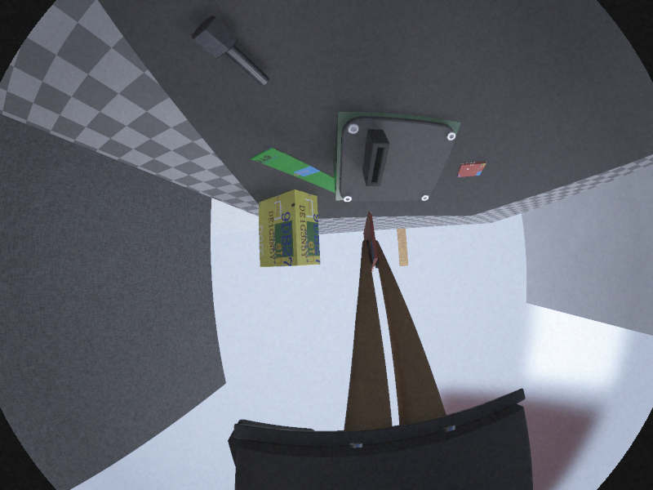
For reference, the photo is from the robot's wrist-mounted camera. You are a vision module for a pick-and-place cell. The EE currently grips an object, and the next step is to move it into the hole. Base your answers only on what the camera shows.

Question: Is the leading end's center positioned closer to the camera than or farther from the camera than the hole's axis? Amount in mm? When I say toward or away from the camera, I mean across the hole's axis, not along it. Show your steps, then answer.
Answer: Leading end at [367, 222], hole at [377, 166]
Gap along the axis ≈ 7.9 mm
Pushed straight in, it lands at [365, 213]
Its miss has a component of 42.7 px farther from the camera
Scale that way ≈ 1.11 px/mm
Offset = 42.7 / 1.11 = 38.5 mm
So: 38.5 mm farther

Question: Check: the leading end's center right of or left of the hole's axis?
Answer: left
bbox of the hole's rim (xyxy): [371, 147, 383, 183]
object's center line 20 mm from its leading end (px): [370, 249]
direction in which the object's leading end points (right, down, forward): [-0.01, -0.86, 0.50]
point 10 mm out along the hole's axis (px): [381, 179]
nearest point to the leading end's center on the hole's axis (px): [380, 176]
